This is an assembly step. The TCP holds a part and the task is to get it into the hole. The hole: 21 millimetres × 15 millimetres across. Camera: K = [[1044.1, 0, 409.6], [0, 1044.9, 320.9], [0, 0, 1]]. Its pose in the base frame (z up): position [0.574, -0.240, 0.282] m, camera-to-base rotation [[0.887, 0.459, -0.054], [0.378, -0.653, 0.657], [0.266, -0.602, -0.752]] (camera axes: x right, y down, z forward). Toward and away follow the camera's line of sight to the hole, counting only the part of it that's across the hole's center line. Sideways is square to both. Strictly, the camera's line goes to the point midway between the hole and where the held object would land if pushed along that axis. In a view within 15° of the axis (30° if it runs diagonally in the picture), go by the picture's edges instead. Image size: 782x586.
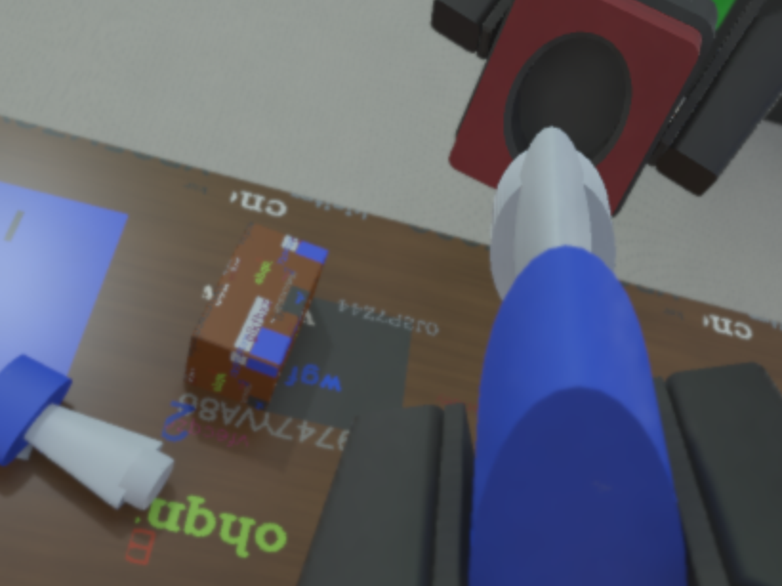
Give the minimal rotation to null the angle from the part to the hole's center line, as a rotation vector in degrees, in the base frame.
[3, -3, -11]

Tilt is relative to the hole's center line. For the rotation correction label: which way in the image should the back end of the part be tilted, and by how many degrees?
Left, 12°

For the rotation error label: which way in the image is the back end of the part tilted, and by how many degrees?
Right, 12°

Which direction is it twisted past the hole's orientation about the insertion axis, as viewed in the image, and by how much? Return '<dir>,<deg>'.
counterclockwise,25

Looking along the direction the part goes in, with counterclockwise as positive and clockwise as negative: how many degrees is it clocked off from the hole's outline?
25°

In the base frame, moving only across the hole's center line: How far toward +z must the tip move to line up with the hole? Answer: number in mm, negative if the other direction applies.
+3

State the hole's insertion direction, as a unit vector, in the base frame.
[0.00, 0.96, -0.27]

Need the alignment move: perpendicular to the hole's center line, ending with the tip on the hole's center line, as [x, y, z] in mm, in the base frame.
[-4.6, 0.8, 3.0]

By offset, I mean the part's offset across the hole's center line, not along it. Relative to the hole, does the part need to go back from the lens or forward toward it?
Forward toward the lens, 3 mm.

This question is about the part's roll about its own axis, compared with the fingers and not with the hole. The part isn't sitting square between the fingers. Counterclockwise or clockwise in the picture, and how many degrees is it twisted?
Clockwise, 7°

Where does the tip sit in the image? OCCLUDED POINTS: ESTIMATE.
[550, 218]

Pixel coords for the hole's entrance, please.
[565, 110]

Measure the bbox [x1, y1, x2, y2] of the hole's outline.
[509, 39, 624, 176]

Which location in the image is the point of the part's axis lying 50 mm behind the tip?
[567, 488]

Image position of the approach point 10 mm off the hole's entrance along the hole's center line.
[553, 132]

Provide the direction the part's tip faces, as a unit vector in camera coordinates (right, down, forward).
[0.09, -0.51, 0.85]

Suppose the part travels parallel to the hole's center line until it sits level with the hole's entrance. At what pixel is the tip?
[585, 143]

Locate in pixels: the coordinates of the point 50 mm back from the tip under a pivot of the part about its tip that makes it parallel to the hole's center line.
[438, 457]
